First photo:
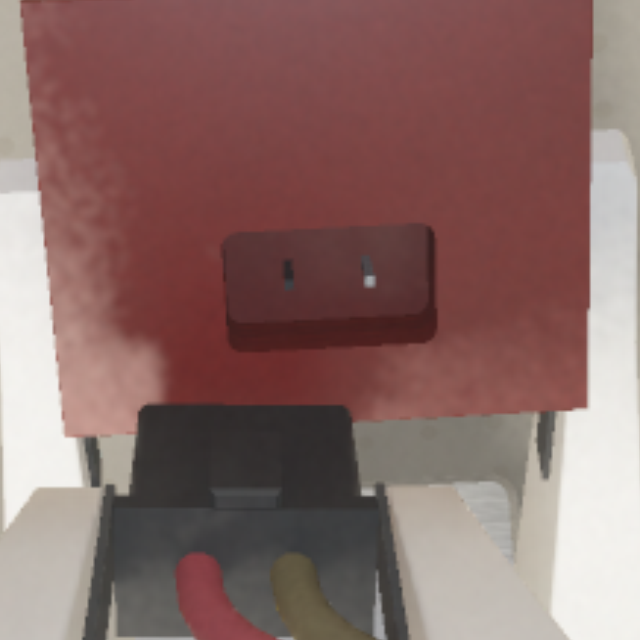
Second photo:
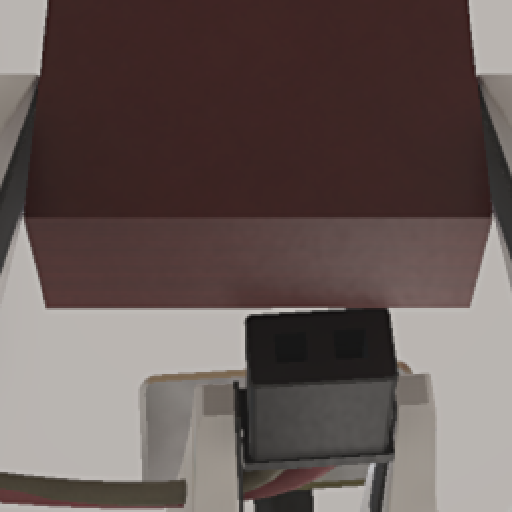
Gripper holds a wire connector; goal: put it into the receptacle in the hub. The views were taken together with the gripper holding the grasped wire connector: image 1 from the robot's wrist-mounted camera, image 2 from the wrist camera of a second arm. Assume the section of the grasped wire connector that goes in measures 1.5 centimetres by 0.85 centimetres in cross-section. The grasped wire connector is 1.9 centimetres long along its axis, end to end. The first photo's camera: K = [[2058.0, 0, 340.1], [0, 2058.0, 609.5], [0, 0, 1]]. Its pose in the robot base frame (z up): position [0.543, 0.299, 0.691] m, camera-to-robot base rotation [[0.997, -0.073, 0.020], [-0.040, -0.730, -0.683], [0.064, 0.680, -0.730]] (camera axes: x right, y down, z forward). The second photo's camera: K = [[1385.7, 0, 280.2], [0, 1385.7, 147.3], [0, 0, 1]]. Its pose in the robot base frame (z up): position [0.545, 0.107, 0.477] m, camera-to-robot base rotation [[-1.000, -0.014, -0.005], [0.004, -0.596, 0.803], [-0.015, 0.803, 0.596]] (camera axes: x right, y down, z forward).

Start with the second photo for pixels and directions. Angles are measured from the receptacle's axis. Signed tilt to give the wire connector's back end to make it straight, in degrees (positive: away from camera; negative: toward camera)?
+2°

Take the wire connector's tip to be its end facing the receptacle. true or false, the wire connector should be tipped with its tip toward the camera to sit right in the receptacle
true

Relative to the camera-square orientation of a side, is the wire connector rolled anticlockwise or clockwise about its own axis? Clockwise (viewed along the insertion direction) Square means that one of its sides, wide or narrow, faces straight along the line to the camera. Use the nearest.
Clockwise

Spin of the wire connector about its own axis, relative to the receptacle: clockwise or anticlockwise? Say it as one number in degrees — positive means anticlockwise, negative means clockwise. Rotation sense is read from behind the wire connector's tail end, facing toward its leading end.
-4

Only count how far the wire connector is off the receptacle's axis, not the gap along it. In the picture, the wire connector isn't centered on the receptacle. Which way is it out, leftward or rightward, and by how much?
Rightward, 7.3 mm

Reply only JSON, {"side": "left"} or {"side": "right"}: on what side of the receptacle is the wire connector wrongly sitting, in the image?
{"side": "right"}

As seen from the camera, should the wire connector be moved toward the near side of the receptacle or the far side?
far

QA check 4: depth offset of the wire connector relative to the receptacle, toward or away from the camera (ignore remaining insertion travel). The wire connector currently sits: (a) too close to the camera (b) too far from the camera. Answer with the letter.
a
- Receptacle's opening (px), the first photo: (330, 288)
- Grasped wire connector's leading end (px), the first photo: (244, 458)
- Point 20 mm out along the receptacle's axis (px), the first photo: (344, 374)
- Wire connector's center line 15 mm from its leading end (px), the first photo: (245, 548)
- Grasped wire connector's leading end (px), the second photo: (320, 345)
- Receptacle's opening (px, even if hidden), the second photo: (251, 214)
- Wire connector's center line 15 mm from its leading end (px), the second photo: (316, 413)
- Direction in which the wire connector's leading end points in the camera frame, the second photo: [0.01, -0.60, -0.80]
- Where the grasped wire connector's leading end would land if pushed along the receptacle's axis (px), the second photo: (324, 297)
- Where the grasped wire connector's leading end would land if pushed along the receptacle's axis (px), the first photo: (244, 413)
